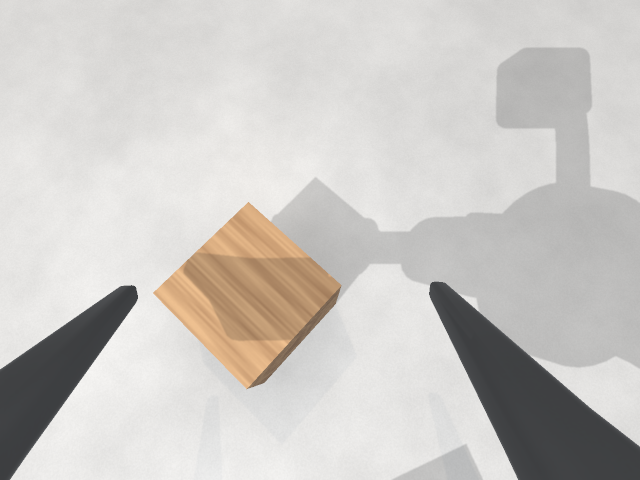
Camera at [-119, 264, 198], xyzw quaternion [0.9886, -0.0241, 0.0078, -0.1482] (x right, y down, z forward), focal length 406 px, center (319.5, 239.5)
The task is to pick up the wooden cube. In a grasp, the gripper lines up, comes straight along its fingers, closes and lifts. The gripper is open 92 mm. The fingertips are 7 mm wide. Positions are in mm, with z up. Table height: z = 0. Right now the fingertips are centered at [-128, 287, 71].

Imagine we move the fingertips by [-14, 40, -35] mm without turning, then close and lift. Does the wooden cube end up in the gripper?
No.

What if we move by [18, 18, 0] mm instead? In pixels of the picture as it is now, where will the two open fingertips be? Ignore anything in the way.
[196, 235] and [475, 232]

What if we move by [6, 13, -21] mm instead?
[181, 268] and [426, 265]

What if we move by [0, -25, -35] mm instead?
[170, 372] and [413, 369]

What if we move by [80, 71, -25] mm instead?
[364, 128] and [578, 127]

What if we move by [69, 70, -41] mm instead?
[337, 151] and [534, 150]

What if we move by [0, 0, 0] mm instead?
[137, 292] and [429, 289]
